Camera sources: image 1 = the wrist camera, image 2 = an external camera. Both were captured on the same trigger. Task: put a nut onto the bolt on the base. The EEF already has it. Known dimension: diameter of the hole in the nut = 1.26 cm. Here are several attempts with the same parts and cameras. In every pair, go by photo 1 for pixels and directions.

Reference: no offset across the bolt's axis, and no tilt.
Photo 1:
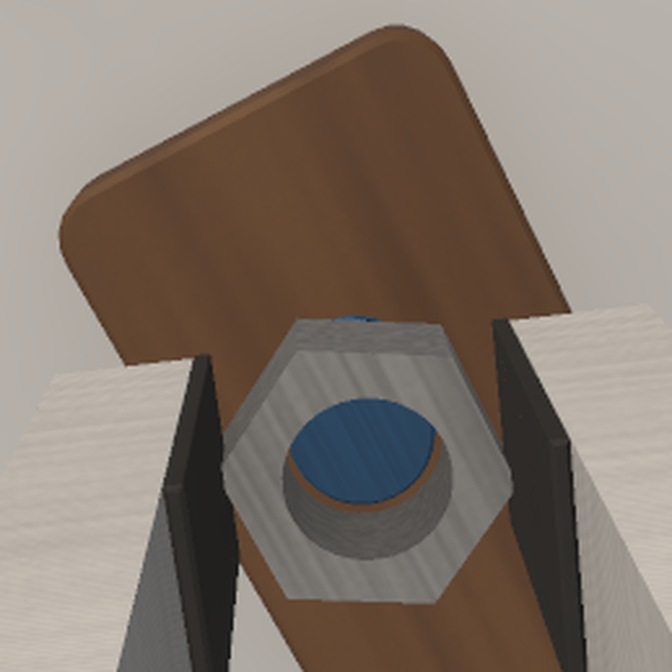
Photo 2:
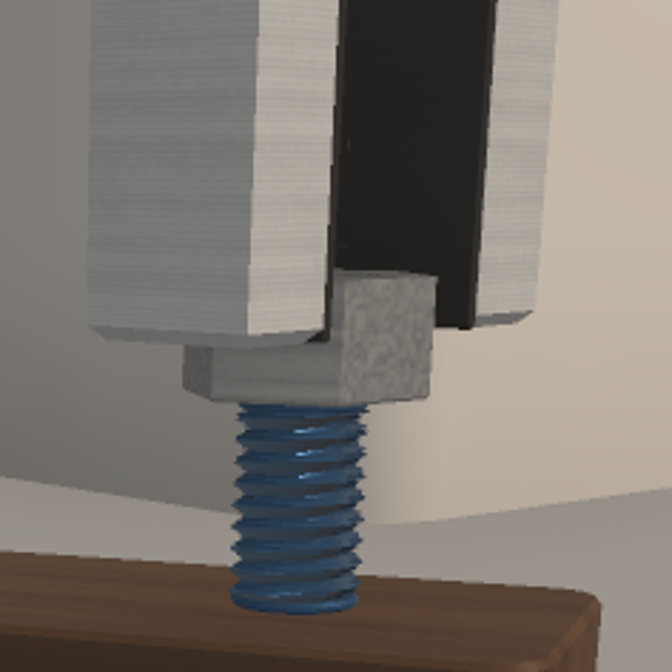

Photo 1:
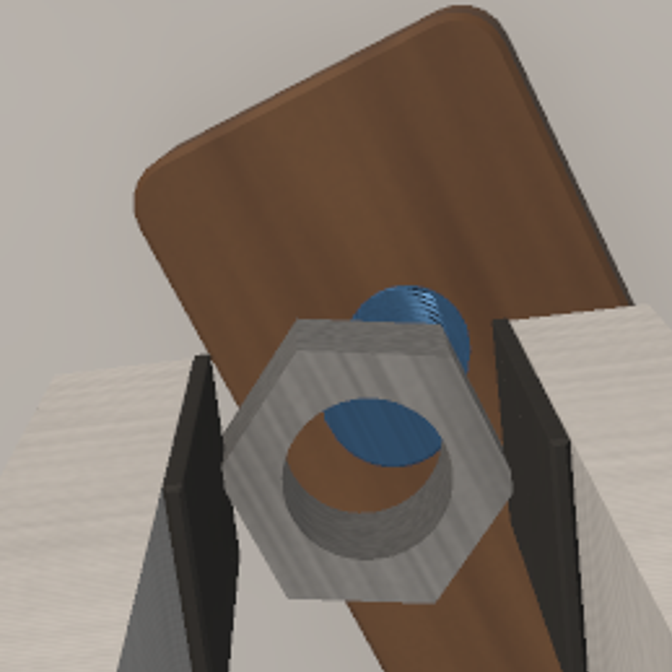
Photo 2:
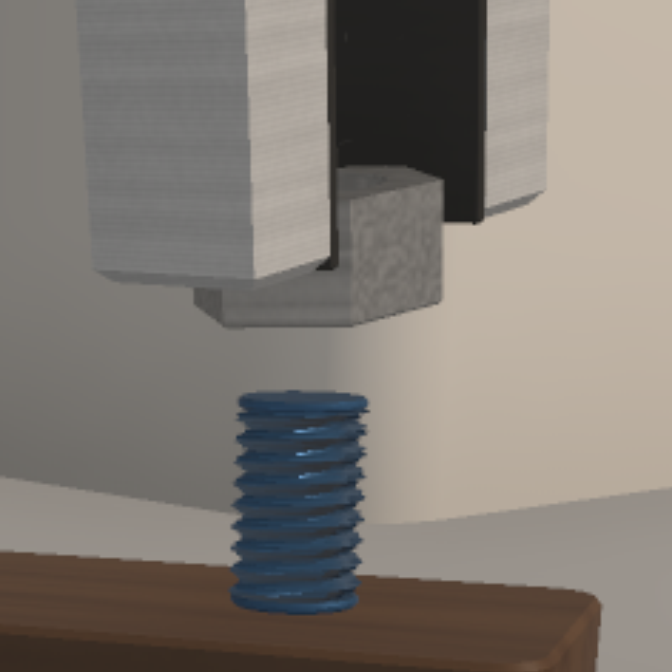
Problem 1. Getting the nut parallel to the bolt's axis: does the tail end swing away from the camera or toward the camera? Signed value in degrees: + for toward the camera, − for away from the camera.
-4

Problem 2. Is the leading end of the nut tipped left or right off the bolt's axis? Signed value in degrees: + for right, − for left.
-7
